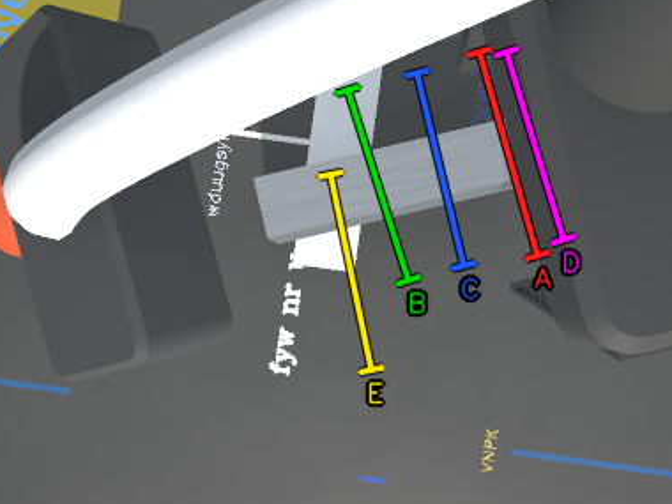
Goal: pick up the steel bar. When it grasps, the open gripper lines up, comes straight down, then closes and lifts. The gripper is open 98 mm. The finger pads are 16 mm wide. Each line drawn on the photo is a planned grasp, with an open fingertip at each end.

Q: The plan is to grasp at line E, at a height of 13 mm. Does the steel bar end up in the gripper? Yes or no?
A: No
